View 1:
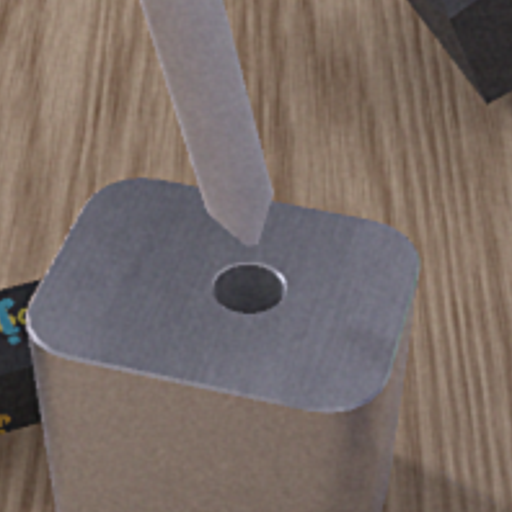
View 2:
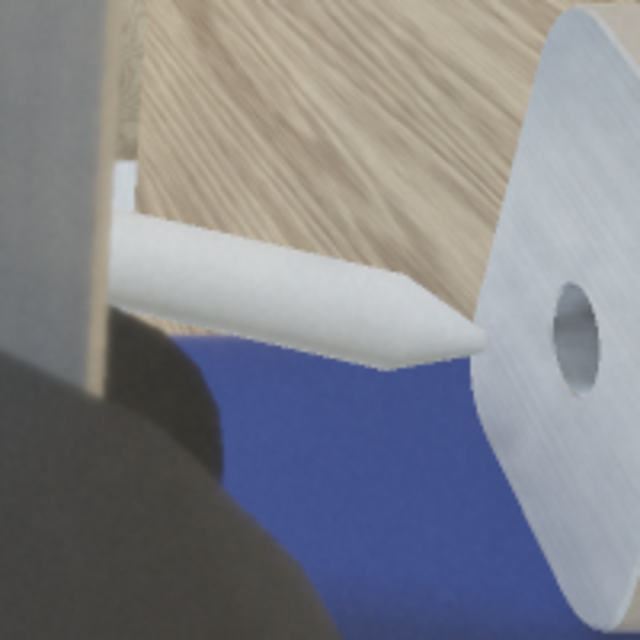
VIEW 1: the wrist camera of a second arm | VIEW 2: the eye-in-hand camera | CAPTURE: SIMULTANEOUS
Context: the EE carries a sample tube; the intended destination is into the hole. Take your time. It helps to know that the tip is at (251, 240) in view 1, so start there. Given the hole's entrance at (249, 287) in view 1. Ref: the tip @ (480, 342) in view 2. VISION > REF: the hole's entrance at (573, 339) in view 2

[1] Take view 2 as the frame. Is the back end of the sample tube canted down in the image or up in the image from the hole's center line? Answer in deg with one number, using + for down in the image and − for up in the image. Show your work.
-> Tip at (480, 342)
20 mm back along its center line: (250, 289)
If it were straight, that would be at (245, 341)
The difference has a component of 52.6 px up in the image
At about 11.9 px/mm, that's 52.6 / 11.9 = 4.4 mm
Its back end leans asin(4.4 / 20) = 13° that way, so its tip points down in the image
=> -13
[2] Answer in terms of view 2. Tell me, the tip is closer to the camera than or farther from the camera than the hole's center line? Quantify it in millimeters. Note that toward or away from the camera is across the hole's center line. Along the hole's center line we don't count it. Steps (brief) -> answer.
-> View 2: tip at (480, 342), hole at (573, 339)
View 1: tip at (251, 240), hole at (249, 287)
Let g be the gap along the axis, d the offset away from view 2's camera, and s the offset downward in view 2
s ≈ 0.2 mm
In view 2 it looks 7.3 mm out along the axis: 0.92 g + 0.4 d = 7.3
In view 1 it looks 5.9 mm out along the axis: 0.72 g - 0.62 d + 0.3 s = 5.9
Solving: g = 8.0 mm, d = -0.1 mm
=> Closer, 0.1 mm
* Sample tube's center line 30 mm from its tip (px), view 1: (195, 49)
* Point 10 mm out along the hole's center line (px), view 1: (249, 228)
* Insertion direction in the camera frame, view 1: [-0.03, 0.67, 0.75]
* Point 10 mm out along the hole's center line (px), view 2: (456, 339)
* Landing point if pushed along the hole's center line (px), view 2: (574, 342)
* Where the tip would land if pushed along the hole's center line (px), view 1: (250, 286)
